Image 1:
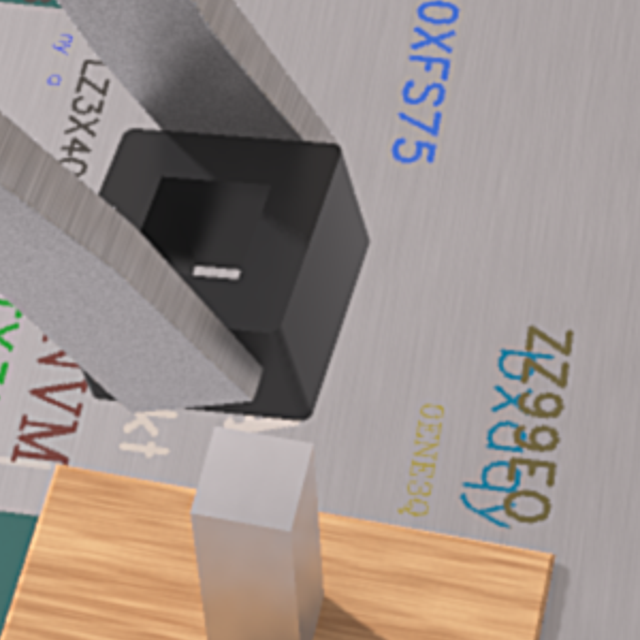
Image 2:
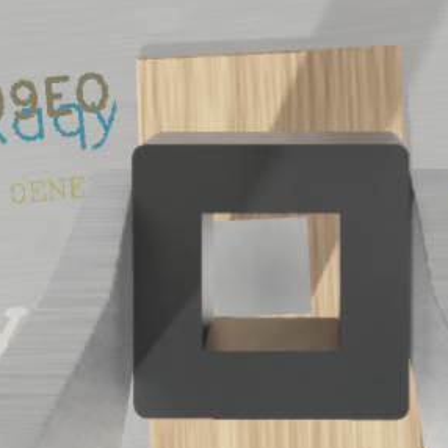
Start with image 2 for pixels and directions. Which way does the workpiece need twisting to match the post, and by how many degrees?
Counterclockwise, 3°

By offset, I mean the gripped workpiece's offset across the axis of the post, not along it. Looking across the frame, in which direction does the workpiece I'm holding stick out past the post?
To the right.

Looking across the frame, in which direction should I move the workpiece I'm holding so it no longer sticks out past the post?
To the left.

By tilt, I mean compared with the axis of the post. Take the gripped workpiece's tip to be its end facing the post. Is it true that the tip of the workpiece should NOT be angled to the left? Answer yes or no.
no

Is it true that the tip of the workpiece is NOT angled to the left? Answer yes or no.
yes

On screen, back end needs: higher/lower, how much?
Higher, 11°

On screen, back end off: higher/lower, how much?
Lower, 11°
